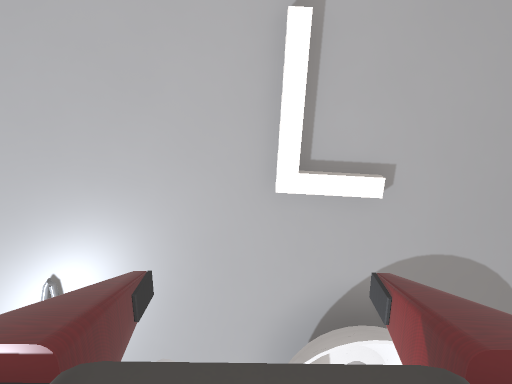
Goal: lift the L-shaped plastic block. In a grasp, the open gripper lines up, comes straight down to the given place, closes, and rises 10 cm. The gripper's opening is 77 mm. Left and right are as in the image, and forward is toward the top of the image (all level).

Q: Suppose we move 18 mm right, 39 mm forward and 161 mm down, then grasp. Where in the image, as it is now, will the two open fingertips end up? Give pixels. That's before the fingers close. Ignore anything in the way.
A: [235, 131] and [334, 131]

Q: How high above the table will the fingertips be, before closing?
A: 4 mm

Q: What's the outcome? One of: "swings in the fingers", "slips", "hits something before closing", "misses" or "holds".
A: holds

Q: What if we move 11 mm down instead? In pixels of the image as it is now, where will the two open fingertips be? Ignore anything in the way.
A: [161, 267] and [361, 269]

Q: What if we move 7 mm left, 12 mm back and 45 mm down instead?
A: [168, 256] and [324, 258]
